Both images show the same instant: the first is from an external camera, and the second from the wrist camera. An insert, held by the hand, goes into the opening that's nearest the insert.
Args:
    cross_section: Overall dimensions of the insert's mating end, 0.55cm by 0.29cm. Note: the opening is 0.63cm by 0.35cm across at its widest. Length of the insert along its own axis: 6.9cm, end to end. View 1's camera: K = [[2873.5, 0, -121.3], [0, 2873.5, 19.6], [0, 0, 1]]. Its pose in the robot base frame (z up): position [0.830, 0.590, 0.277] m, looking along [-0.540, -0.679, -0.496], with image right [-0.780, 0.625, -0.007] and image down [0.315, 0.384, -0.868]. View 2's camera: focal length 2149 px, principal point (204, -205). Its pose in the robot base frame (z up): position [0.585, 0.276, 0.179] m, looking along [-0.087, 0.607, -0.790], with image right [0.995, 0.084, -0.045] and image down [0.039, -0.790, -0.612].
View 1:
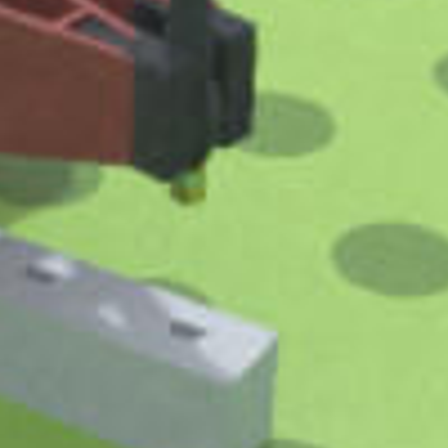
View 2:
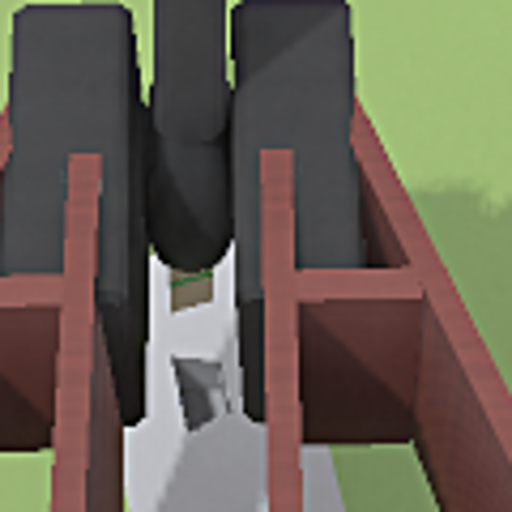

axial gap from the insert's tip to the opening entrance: 23.3 mm

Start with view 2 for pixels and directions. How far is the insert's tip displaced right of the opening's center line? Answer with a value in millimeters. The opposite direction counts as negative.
0.2
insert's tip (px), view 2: (191, 277)
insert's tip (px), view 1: (184, 199)
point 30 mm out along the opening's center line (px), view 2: (181, 212)

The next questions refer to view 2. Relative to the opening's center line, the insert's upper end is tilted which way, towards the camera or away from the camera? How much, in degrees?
0 degrees
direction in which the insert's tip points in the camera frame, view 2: [0.00, 0.62, 0.78]
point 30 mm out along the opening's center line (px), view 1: (196, 164)
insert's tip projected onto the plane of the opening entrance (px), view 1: (177, 327)
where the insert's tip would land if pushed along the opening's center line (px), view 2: (206, 409)

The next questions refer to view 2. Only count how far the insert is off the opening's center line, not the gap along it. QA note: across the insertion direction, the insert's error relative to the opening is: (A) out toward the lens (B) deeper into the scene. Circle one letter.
A
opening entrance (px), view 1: (187, 330)

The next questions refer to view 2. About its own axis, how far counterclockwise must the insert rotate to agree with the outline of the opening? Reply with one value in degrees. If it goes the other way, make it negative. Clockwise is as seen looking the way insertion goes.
12
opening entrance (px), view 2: (201, 389)
